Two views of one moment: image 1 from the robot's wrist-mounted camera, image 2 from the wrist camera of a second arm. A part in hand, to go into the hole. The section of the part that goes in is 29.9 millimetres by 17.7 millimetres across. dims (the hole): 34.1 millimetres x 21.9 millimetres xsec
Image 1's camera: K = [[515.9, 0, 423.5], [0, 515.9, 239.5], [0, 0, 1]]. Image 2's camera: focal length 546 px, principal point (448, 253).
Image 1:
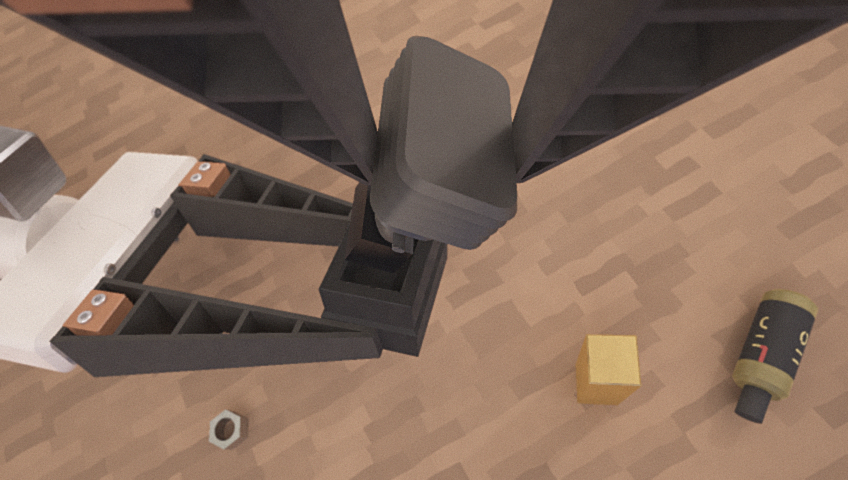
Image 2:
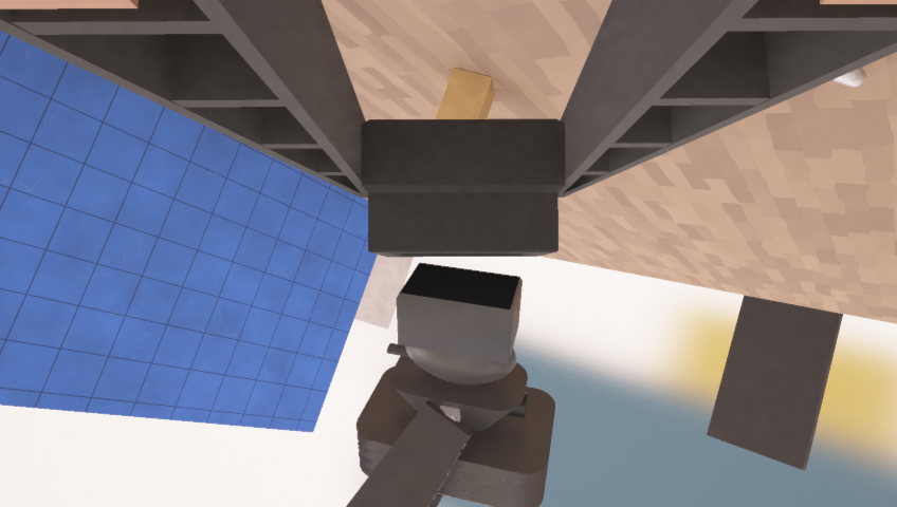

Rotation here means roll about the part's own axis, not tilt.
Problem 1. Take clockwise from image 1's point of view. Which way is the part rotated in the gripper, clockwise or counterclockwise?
Clockwise

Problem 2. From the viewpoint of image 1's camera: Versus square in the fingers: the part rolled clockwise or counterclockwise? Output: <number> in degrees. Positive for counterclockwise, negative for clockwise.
-2

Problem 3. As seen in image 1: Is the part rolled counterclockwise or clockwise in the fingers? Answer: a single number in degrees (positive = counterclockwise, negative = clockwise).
-2
